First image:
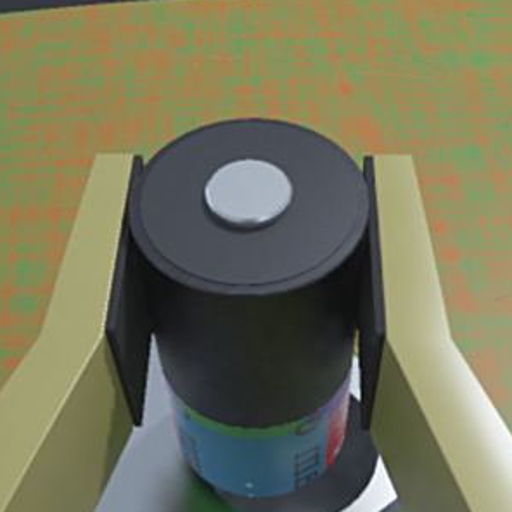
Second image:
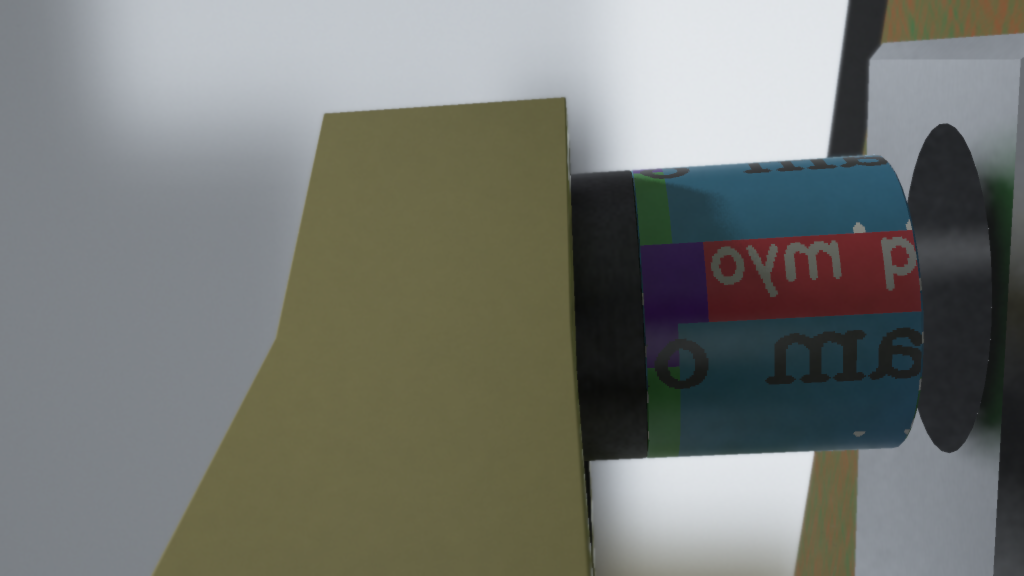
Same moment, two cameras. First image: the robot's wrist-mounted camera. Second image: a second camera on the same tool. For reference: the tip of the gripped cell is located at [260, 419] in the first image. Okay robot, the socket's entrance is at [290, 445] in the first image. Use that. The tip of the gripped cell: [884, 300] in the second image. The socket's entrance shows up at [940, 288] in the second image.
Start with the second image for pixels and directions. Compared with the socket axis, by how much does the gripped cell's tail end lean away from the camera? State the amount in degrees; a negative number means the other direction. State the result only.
-1

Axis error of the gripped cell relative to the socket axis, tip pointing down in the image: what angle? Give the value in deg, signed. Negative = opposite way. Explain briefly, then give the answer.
Tip at [884, 300]
20 mm back along its center line: [658, 312]
If it were straight, that would be at [658, 303]
The difference has a component of 9.3 px down in the image
At about 11.03 px/mm, that's 9.3 / 11.03 = 0.8 mm
Its tail end leans asin(0.8 / 20) = 2° that way, so its tip points up in the image
Answer: -2

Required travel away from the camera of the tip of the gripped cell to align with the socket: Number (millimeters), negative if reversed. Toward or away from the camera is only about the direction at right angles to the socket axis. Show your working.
The second image: tip at [884, 300], socket at [940, 288]
The first image: tip at [260, 419], socket at [290, 445]
Let g be the gap along the axis, d the offset away from the second image's camera, and s the offset downward in the second image
s ≈ 1.1 mm
In the second image it looks 4.6 mm out along the axis: 0.97 g + 0.25 d = 4.6
In the first image it looks -4.6 mm across the axis (right is positive): -0.78 d - 0.62 s = -4.6
Solving: g = 3.4 mm, d = 5.0 mm
Answer: -5.0
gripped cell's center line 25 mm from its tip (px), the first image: [255, 328]
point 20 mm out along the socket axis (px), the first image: [291, 372]
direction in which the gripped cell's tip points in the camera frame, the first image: [0.00, 0.64, 0.77]
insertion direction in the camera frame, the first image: [-0.01, 0.68, 0.74]
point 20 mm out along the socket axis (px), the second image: [700, 290]
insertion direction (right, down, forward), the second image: [0.99, -0.01, -0.11]
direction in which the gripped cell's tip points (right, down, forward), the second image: [1.00, -0.05, -0.08]
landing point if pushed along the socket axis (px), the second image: [925, 300]
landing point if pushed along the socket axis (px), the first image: [260, 431]

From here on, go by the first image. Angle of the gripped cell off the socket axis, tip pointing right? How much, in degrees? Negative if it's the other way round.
0

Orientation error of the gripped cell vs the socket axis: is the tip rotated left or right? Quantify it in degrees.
0°
